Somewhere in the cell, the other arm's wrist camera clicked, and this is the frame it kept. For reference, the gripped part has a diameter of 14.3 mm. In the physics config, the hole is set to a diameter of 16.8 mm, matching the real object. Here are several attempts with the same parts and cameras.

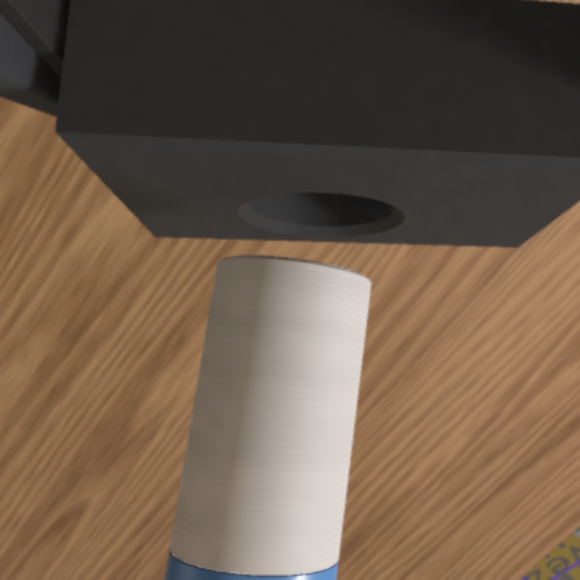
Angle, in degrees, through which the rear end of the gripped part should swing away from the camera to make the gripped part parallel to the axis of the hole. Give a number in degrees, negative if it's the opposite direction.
-2
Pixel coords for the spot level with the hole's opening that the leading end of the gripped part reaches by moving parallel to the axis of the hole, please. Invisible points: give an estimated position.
(299, 181)
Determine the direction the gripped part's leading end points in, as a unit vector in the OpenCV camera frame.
[0.10, -0.97, 0.21]

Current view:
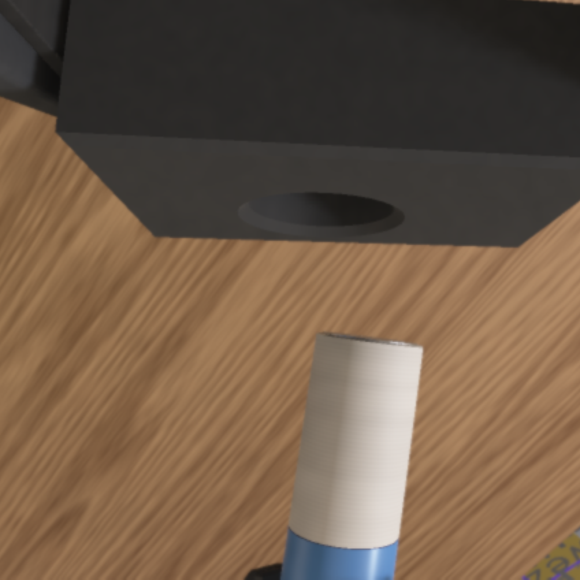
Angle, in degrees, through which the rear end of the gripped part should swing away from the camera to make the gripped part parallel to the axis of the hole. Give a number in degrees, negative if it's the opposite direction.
-7
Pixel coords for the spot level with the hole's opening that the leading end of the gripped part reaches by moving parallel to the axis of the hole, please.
(371, 246)
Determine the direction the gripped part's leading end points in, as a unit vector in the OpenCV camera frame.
[0.13, -0.99, 0.11]

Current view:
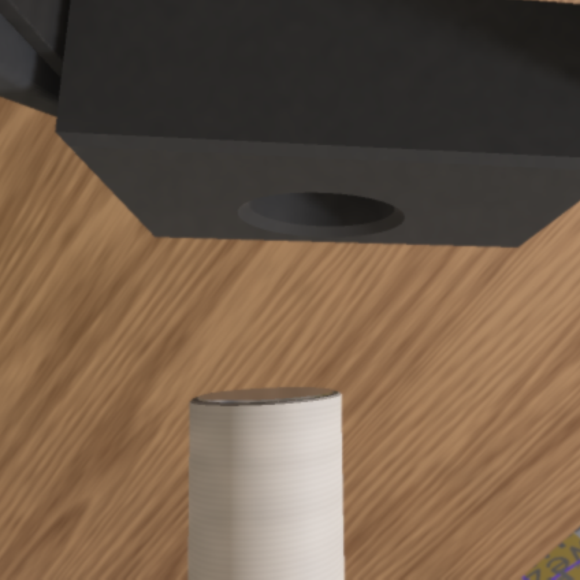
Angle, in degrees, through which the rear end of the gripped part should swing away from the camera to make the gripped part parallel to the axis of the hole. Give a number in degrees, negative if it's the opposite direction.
-6
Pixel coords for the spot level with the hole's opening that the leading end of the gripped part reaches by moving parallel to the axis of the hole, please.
(275, 196)
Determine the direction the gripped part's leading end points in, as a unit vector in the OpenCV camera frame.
[-0.03, -0.99, 0.11]

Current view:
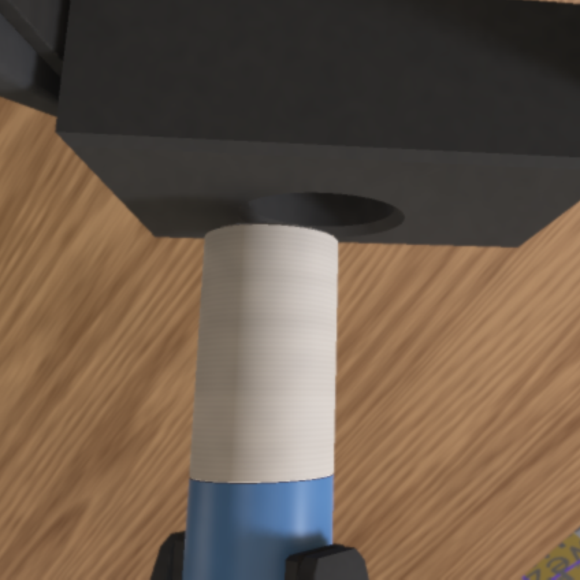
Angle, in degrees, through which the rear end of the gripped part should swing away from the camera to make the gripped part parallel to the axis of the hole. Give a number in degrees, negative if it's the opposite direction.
0
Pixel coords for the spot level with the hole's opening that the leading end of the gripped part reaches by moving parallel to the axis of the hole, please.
(274, 209)
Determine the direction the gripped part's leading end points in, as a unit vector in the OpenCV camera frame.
[0.00, -0.98, 0.22]

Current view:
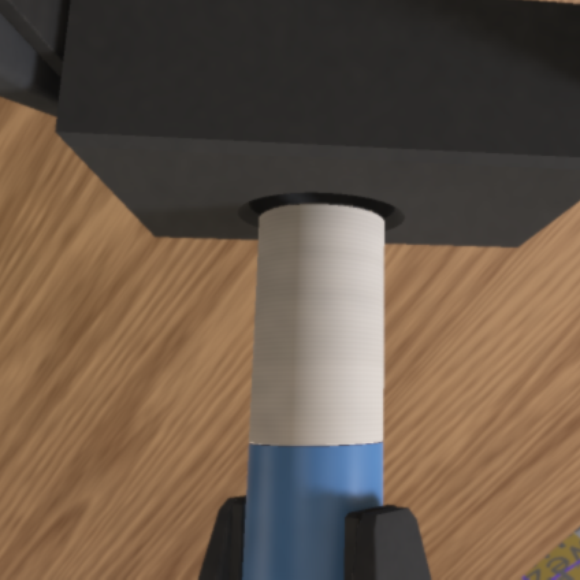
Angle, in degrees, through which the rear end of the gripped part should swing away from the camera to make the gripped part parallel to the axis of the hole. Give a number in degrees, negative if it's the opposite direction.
0
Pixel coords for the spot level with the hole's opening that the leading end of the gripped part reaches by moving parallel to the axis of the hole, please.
(322, 217)
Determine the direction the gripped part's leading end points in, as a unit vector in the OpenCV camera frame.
[0.00, -0.98, 0.22]
